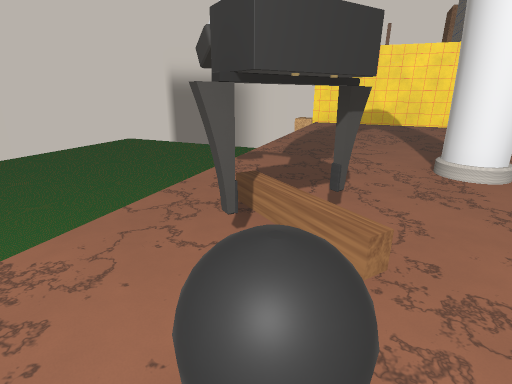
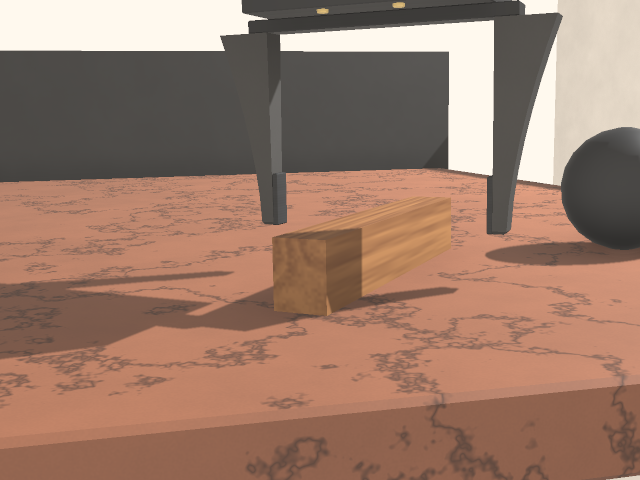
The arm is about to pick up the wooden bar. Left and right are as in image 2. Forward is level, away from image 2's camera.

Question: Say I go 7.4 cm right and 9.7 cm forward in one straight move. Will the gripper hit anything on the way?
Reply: Yes.
